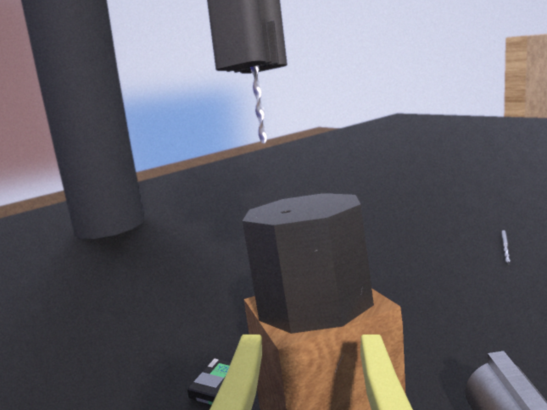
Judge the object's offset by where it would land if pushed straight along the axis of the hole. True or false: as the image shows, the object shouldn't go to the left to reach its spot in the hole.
True
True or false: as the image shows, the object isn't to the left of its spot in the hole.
False
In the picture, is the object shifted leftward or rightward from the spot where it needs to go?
It's shifted leftward.
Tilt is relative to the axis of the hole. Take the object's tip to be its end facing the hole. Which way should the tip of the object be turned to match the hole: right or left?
Right
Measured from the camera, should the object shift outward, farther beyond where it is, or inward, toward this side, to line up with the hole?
Inward
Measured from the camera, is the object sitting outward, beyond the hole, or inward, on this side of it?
Outward
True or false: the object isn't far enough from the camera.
False
